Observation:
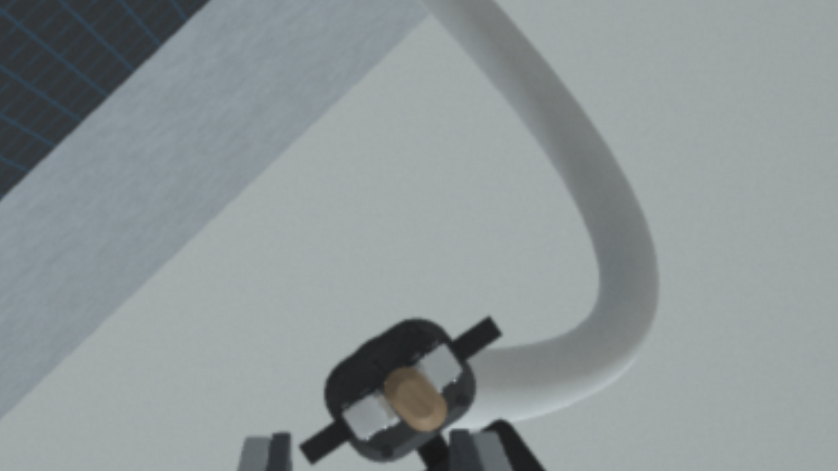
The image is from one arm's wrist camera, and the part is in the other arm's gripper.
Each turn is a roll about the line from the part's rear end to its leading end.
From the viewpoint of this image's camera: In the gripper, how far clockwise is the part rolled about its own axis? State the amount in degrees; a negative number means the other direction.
-8
